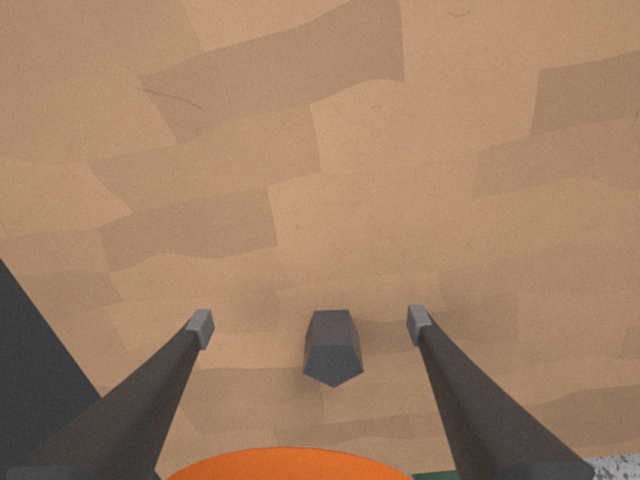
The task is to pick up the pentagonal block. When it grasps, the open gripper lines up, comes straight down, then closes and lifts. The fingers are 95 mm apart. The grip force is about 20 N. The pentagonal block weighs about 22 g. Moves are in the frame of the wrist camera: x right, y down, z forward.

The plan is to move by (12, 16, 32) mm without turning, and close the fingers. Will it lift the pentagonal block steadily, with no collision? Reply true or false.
true

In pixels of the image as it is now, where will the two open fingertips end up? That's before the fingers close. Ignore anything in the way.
(252, 331) and (412, 328)

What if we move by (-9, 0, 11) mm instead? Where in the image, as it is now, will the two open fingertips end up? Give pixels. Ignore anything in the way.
(203, 313) and (383, 310)

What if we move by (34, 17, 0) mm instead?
(282, 353) and (476, 349)

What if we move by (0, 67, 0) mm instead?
(213, 453) and (406, 452)

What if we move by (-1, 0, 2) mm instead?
(212, 317) and (403, 314)

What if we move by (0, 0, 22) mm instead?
(227, 309) and (396, 305)

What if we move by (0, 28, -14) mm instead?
(202, 389) and (415, 386)
